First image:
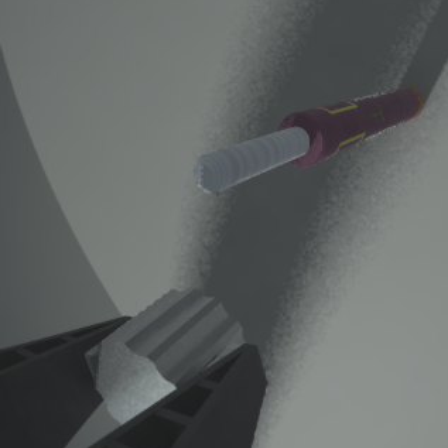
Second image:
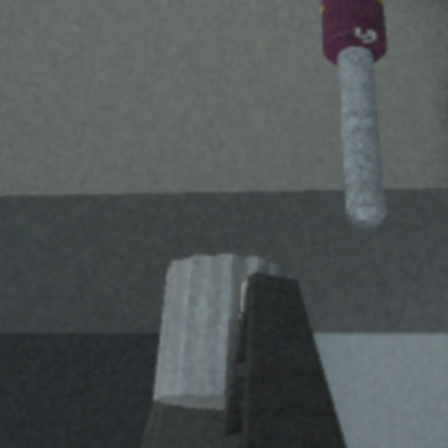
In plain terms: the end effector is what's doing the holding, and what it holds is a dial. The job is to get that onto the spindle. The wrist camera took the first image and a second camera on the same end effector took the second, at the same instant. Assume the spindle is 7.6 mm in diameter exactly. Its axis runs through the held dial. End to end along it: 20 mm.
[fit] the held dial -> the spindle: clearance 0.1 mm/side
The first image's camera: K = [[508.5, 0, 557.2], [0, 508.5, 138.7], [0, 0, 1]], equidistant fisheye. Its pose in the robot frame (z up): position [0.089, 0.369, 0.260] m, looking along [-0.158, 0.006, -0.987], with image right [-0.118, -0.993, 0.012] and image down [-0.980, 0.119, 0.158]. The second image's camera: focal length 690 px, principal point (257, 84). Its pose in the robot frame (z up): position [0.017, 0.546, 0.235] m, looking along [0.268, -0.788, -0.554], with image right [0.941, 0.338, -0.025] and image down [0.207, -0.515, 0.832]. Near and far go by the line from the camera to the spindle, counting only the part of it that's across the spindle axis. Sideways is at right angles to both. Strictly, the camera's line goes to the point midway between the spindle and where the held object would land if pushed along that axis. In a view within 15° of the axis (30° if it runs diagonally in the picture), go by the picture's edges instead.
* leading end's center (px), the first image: (203, 340)
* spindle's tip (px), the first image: (203, 176)
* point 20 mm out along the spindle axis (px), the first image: (132, 204)
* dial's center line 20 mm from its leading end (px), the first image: (141, 401)
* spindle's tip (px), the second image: (366, 223)
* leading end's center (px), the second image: (229, 272)
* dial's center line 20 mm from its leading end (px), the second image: (222, 401)
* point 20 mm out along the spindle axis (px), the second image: (373, 331)
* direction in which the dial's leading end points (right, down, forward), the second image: [0.04, -0.86, 0.51]
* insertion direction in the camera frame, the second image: [0.02, -0.83, 0.55]
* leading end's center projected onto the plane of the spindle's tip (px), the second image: (233, 200)
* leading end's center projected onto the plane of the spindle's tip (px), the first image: (239, 309)

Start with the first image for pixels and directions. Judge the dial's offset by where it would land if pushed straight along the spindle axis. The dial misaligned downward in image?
Yes

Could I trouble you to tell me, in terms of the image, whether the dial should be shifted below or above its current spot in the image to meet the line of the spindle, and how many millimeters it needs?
Above, 25.1 mm

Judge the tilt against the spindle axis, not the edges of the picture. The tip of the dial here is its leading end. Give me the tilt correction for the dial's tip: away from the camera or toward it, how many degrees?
Toward the camera, 3°

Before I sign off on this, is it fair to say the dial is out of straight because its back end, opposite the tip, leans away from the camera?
No
